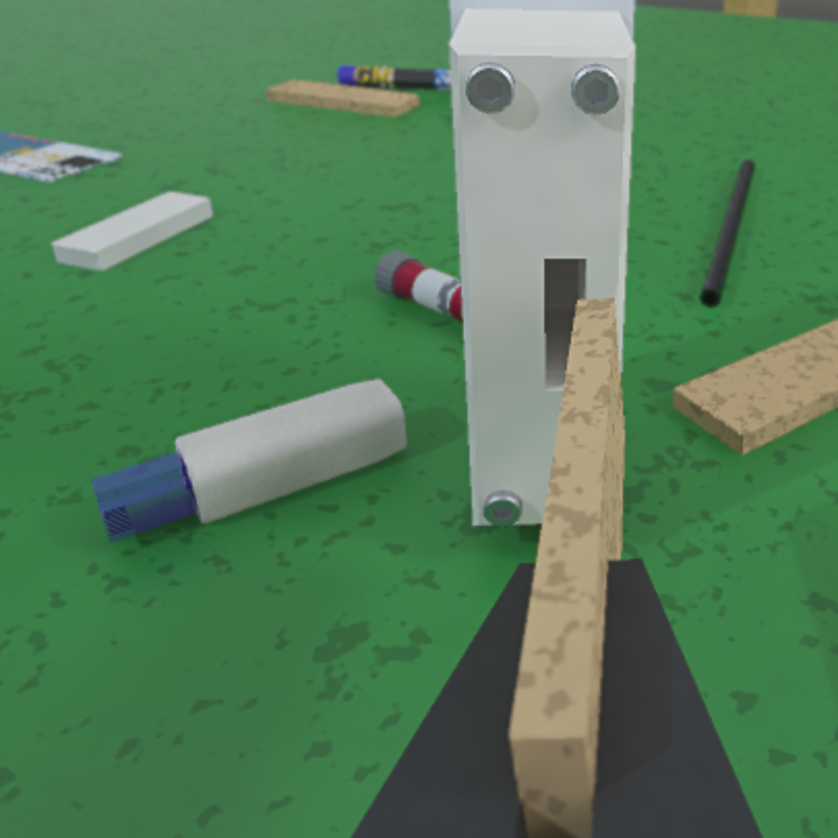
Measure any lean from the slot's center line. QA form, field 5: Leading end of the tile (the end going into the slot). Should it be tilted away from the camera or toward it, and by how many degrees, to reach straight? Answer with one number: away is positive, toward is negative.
-3°
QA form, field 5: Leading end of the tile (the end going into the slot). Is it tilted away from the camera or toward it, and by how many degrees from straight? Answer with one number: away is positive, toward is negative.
3°
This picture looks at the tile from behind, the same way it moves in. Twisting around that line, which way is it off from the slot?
Counterclockwise.
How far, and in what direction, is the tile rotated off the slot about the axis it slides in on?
6 degrees counterclockwise
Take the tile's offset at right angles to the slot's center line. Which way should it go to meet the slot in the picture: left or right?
Left
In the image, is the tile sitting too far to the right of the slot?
Yes
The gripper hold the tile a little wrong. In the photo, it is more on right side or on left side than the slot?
Right side
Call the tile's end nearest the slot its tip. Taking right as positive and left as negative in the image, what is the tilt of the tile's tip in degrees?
6°
